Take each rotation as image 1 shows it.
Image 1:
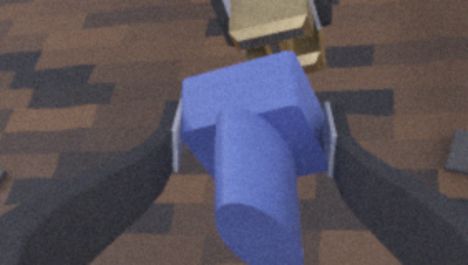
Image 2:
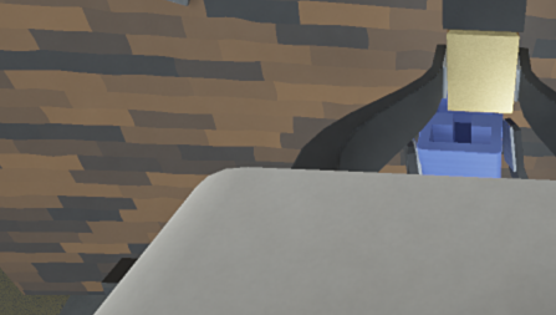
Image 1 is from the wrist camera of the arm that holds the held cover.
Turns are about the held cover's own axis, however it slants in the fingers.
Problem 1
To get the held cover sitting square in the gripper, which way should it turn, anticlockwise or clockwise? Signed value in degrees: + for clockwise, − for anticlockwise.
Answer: 21
